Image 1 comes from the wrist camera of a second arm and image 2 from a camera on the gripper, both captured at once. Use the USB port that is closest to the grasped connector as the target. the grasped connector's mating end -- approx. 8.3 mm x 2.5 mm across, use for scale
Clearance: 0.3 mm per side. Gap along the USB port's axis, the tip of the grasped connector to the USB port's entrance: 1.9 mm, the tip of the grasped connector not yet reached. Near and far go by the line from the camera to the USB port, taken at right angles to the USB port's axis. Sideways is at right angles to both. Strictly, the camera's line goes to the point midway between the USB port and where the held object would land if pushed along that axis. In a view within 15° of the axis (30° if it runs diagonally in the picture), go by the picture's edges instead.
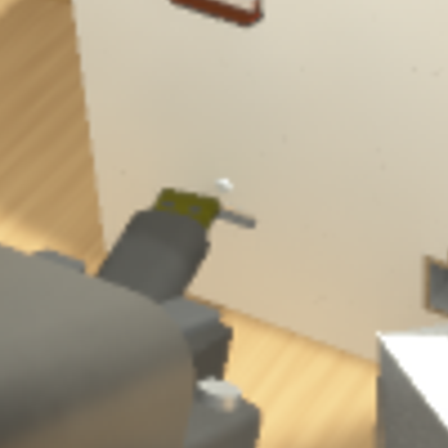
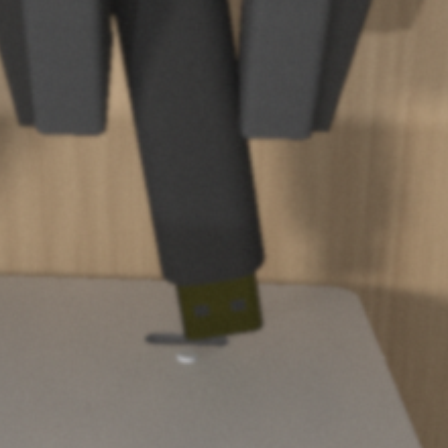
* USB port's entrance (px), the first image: (226, 212)
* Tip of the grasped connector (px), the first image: (192, 198)
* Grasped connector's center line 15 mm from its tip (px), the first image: (146, 273)
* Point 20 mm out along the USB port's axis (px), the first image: (137, 305)
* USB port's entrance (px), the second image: (186, 339)
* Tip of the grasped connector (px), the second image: (224, 332)
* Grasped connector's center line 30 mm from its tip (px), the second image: (176, 37)
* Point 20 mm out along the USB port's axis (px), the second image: (195, 153)
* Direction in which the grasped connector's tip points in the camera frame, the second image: [0.17, 0.90, 0.40]
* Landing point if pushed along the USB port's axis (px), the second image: (223, 349)
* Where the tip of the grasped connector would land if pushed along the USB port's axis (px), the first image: (200, 190)
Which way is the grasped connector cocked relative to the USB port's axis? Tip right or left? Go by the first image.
Left
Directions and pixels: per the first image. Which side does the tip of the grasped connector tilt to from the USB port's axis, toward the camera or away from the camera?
Away
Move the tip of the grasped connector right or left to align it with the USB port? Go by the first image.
Right
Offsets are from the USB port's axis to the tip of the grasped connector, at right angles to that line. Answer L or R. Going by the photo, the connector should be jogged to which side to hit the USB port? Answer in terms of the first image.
R
